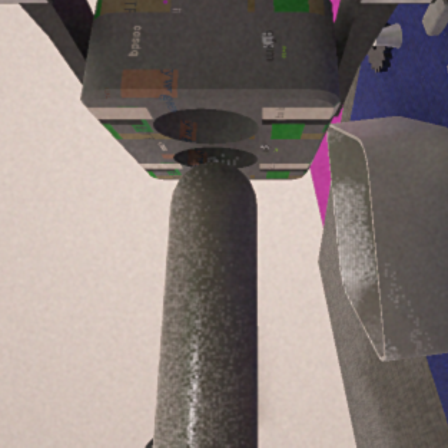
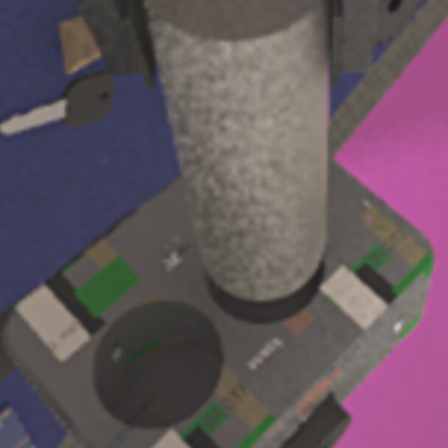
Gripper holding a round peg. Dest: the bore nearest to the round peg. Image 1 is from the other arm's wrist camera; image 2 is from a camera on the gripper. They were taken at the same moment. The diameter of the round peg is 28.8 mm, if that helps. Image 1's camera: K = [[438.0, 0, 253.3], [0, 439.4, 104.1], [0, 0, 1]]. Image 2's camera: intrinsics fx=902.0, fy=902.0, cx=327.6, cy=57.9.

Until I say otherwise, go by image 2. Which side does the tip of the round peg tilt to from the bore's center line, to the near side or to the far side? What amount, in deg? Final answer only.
0 degrees

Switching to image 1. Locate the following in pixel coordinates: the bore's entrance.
(215, 159)

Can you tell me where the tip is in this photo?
(215, 164)

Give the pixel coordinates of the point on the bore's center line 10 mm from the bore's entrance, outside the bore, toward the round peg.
(215, 188)

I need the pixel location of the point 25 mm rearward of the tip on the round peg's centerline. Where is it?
(213, 239)

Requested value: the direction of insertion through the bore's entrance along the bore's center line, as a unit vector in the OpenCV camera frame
[0.00, -0.92, 0.38]

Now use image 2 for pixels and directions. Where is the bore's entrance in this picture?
(264, 265)

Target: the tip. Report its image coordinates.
(264, 262)

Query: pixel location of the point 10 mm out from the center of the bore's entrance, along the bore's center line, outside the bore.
(262, 246)

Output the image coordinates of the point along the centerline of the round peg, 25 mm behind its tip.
(259, 211)

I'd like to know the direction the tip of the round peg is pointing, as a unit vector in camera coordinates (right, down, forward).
[-0.01, 0.62, 0.78]

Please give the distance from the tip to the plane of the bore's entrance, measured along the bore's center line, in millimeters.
2

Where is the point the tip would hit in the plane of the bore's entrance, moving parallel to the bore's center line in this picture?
(264, 265)

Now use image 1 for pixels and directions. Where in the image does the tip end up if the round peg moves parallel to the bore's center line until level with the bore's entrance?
(215, 159)

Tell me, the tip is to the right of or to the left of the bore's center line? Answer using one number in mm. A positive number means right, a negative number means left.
0
